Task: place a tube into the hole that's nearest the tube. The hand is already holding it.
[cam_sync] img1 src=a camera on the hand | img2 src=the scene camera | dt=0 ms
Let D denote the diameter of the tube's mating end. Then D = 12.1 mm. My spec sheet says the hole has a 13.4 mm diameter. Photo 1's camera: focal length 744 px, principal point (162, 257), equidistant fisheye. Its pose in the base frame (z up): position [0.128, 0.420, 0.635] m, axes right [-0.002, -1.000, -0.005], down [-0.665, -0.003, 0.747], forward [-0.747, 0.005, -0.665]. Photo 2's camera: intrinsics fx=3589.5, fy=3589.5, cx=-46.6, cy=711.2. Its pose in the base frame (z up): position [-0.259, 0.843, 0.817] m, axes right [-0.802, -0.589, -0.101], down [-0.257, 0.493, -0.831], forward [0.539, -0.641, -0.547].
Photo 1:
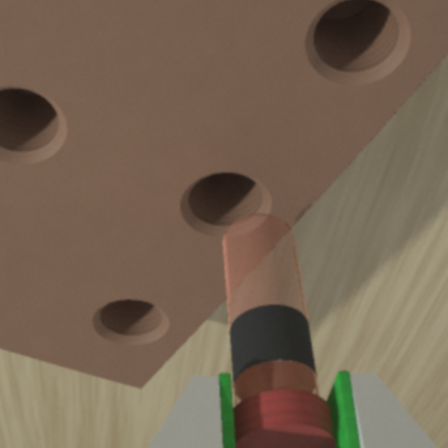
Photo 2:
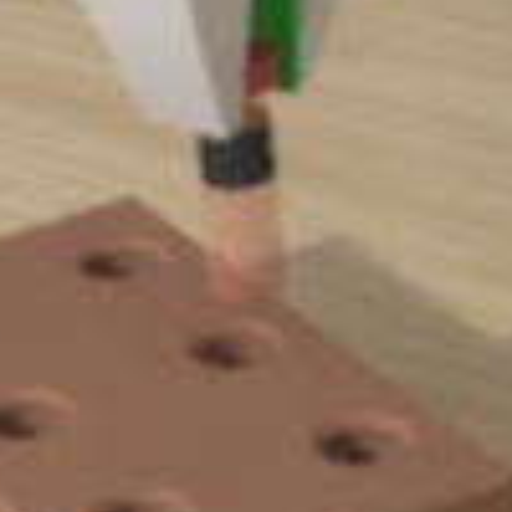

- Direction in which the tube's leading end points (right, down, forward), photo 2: [0.13, 0.84, 0.52]
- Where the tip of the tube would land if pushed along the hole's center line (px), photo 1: (254, 205)
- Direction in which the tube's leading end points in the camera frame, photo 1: [0.00, -0.72, 0.69]
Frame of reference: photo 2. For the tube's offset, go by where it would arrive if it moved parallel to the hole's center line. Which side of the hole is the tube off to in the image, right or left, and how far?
Right, 2.6 mm
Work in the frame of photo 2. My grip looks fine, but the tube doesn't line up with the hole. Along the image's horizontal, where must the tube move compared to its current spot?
To the left of it.
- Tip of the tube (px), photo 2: (248, 288)
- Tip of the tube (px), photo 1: (257, 237)
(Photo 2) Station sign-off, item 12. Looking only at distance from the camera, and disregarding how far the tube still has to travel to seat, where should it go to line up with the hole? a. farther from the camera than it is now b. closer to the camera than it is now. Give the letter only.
b
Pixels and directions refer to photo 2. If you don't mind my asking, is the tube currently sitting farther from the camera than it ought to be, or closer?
farther
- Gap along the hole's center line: 7.8 mm
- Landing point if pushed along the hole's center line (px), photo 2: (251, 330)
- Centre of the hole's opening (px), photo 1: (226, 205)
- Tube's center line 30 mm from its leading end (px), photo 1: (275, 384)
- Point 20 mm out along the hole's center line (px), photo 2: (228, 233)
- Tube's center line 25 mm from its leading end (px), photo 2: (235, 147)
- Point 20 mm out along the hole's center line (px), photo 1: (232, 293)
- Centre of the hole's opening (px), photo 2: (236, 344)
